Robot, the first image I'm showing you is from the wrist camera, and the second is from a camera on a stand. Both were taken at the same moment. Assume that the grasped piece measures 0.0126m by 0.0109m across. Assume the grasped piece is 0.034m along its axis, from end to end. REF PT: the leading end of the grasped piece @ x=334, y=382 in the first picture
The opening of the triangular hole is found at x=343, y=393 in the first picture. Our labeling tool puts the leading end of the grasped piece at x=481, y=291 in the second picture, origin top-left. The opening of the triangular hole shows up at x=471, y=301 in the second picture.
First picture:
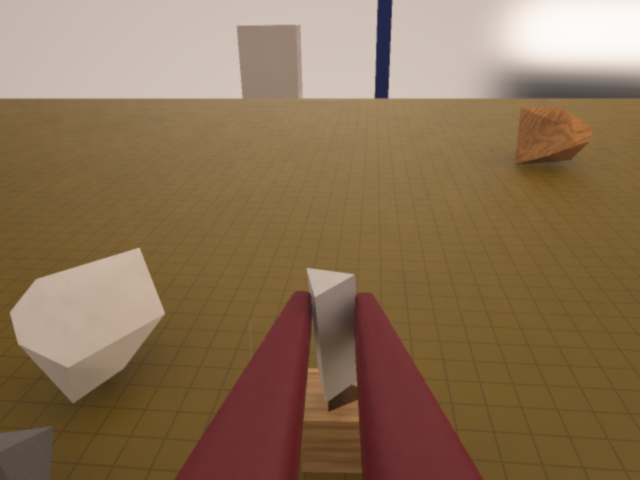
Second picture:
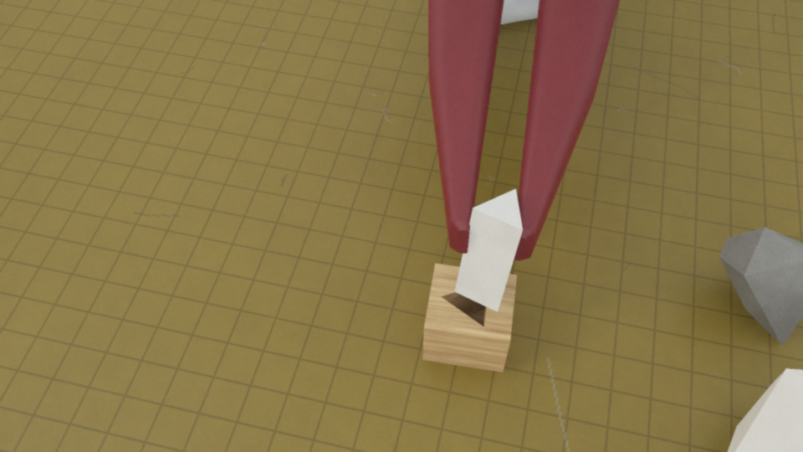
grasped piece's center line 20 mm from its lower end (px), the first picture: x=329, y=326
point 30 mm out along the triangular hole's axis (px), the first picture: x=343, y=301
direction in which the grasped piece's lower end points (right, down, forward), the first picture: [0.08, 0.86, 0.50]
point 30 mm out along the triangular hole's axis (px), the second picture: x=480, y=239
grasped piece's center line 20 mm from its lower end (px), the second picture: x=493, y=246
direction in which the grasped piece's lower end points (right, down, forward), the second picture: [-0.08, 0.63, 0.77]
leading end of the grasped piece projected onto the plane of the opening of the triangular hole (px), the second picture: x=480, y=299
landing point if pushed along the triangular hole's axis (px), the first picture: x=335, y=394

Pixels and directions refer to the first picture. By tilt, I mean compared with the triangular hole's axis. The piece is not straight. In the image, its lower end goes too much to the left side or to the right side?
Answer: right

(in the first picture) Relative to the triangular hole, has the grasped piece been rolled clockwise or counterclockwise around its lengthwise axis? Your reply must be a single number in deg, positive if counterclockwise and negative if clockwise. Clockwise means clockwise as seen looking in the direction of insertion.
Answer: 11

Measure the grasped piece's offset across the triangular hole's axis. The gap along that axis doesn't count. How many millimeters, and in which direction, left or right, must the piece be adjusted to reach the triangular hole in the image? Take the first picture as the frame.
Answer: 2.3 mm, right

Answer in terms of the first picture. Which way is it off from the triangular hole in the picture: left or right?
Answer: Left

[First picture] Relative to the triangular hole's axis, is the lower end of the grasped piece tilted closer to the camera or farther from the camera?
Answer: farther

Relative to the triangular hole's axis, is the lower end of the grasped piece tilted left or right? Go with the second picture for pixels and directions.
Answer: left

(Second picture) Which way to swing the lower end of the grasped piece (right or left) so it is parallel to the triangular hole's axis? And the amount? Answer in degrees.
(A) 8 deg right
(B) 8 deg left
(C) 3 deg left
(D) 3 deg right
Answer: D
